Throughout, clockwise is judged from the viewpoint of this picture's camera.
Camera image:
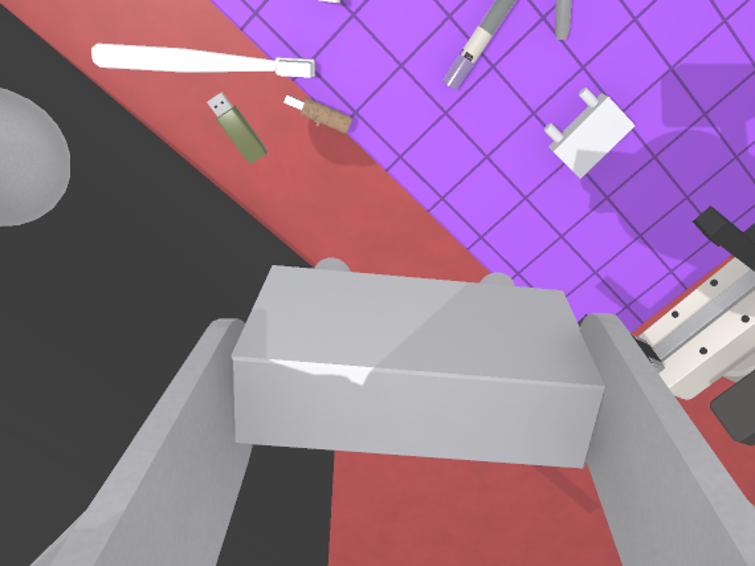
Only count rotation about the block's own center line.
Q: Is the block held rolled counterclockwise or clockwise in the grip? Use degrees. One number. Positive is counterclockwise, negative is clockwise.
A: -6

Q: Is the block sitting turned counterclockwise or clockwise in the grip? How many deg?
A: 6 deg clockwise
